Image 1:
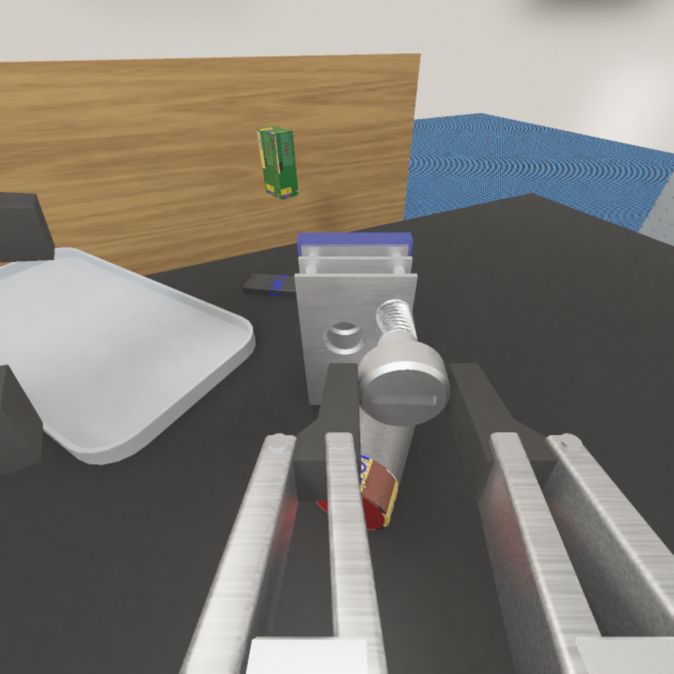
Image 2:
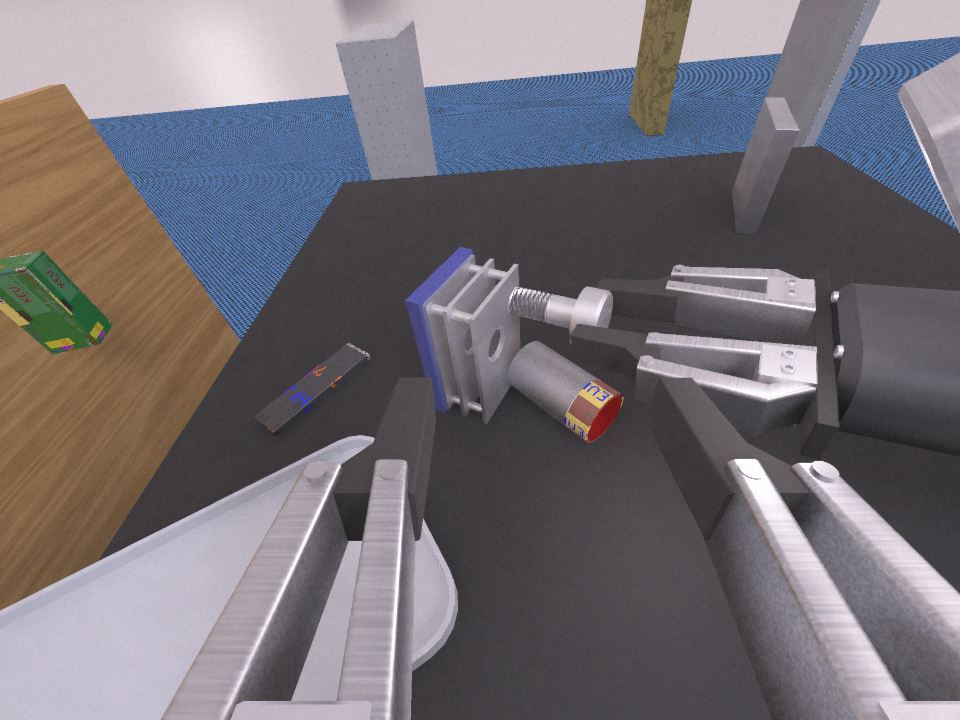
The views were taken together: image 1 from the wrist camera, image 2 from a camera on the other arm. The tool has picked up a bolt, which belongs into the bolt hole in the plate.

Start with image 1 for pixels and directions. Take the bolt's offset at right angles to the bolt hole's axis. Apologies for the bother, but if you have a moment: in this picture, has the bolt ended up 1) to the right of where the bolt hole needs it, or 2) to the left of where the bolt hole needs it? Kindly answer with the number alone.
1
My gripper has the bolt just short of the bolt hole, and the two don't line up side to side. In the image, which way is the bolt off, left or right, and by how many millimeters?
Right, 23.2 mm
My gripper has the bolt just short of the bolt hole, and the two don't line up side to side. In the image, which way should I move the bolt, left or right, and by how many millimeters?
Left, 23.2 mm
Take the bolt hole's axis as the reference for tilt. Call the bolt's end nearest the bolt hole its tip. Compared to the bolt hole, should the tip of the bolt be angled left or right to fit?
Left.
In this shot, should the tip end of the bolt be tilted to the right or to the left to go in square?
It should be tilted to the left.
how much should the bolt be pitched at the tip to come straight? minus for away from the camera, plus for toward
+3°
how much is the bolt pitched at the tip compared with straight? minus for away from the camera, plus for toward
-3°
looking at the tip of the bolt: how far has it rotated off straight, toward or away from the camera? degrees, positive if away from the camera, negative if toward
+3°
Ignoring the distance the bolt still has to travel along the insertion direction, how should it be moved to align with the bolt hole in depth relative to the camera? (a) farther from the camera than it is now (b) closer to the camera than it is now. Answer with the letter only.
a
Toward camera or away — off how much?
12.6 mm toward the camera.
